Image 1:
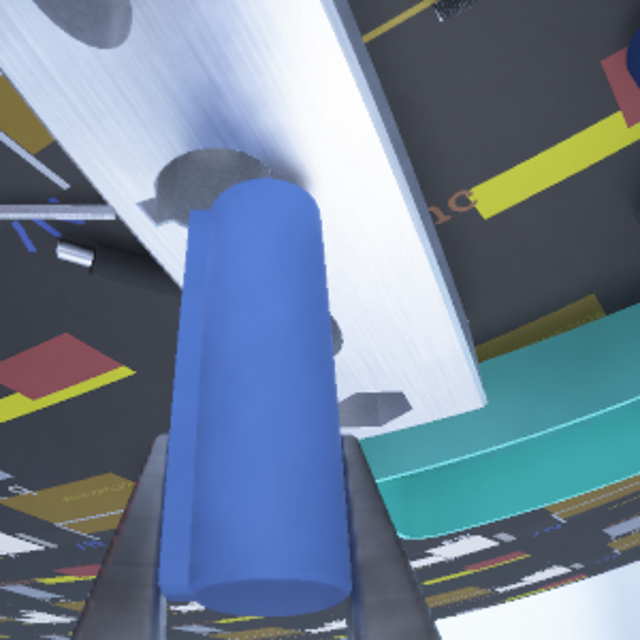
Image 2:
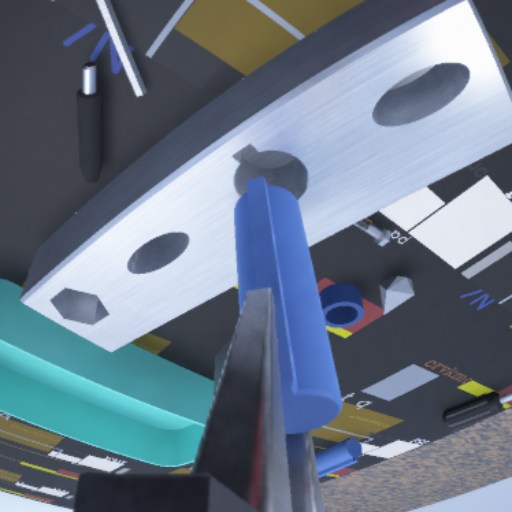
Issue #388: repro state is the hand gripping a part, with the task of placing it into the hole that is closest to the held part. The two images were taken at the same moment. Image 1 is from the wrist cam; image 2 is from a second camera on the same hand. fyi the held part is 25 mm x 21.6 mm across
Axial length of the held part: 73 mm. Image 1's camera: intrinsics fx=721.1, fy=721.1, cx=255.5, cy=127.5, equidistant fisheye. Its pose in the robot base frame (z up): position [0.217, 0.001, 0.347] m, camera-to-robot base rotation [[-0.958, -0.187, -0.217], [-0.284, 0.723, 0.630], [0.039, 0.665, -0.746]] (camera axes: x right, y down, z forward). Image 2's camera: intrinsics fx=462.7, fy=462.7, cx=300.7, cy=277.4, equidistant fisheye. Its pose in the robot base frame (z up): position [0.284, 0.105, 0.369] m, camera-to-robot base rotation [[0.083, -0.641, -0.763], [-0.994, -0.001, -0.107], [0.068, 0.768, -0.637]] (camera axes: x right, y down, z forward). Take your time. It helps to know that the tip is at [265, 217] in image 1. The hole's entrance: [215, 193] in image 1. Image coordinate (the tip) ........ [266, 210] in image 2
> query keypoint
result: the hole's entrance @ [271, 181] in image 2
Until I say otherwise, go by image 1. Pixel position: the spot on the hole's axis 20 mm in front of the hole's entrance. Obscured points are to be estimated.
[215, 277]

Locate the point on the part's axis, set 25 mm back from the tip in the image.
[266, 320]

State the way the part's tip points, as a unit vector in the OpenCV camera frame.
[0.00, -0.60, 0.80]

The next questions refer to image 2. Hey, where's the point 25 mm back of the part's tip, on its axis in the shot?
[274, 264]

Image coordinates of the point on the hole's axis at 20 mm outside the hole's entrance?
[272, 224]

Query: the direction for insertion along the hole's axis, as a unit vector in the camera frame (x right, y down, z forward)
[-0.07, -0.77, 0.64]

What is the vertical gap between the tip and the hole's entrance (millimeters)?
2.9

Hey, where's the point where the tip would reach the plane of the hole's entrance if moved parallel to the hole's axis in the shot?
[266, 204]

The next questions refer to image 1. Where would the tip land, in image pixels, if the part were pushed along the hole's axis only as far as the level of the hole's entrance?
[264, 206]

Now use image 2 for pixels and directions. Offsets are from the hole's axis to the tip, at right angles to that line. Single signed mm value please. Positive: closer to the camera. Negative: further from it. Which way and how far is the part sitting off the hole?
-10.0

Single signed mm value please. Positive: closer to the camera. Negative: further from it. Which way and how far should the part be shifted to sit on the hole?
10.0

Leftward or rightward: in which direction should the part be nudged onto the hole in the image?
Rightward

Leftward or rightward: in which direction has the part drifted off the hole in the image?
Leftward

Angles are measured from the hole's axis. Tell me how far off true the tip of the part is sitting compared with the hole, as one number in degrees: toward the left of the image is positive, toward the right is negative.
4.1°

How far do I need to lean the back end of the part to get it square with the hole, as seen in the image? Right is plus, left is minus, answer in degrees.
-4.1°

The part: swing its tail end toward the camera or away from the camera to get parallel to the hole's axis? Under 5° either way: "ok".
ok

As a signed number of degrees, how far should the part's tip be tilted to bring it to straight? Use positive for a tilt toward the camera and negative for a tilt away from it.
+3.3°

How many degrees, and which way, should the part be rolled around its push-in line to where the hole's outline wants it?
23.1° counterclockwise.

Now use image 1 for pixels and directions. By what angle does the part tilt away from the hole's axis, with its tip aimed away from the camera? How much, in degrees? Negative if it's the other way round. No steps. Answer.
4.7

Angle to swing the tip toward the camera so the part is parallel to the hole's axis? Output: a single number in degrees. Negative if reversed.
4.7
